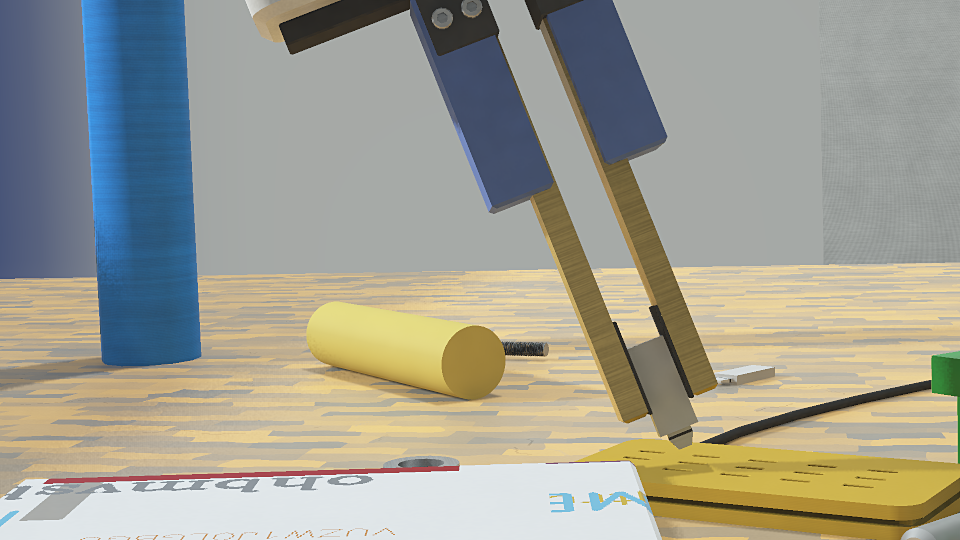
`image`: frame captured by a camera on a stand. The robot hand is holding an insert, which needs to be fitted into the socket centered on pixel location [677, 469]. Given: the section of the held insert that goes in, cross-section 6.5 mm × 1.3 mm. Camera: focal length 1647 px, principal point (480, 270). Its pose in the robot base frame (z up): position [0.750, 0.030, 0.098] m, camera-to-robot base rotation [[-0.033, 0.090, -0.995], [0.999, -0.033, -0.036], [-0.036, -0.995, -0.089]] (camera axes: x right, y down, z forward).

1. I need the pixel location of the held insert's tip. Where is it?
(685, 447)
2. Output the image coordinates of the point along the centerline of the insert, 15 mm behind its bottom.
(663, 392)
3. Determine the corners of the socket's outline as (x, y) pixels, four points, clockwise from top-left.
(662, 469), (665, 467), (692, 469), (688, 471)
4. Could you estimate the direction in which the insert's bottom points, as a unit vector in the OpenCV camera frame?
[0.37, 0.93, -0.03]
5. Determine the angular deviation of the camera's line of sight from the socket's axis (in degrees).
78
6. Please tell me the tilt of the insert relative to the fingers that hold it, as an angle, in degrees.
0
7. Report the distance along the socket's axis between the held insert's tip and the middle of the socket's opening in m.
0.0048 m
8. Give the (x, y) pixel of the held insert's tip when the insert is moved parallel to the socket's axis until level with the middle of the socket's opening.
(685, 465)
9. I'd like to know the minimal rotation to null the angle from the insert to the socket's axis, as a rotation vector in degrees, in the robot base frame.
[-20, 6, 0]
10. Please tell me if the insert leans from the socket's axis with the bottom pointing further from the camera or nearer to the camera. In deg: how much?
5° nearer
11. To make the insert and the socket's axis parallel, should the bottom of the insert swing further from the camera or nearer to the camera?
Further
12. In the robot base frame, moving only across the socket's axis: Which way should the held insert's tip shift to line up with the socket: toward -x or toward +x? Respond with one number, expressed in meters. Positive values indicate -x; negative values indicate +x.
-0.0046
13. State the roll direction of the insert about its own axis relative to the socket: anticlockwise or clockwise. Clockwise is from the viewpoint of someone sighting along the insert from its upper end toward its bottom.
Anticlockwise
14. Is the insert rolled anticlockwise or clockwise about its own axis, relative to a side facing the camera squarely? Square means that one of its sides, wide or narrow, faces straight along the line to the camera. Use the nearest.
Anticlockwise
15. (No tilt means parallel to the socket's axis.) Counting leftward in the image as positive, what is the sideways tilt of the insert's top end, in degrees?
20°
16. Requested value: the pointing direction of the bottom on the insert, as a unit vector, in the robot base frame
[0.10, 0.34, -0.93]
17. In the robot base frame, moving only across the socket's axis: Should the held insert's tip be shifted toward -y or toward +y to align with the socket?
-y
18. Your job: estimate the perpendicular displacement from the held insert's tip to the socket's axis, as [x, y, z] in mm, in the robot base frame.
[4.6, -2.7, 0.0]
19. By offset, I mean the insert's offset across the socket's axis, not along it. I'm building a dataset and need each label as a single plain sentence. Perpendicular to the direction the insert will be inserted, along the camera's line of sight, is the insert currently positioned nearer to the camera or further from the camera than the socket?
It is positioned further from the camera.
